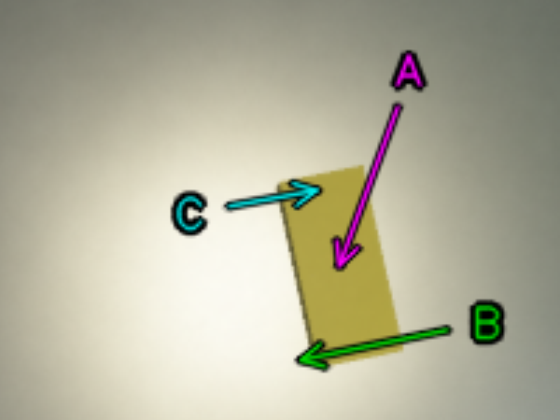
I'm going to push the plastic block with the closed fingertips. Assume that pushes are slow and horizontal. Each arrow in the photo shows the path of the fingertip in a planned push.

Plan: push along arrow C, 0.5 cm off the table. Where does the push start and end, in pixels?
From [228, 206] to [316, 190]

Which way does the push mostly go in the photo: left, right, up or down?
right

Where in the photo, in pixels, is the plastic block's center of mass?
[337, 266]

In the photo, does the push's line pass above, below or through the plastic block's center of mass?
Above it

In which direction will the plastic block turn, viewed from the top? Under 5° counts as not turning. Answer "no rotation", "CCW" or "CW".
CW
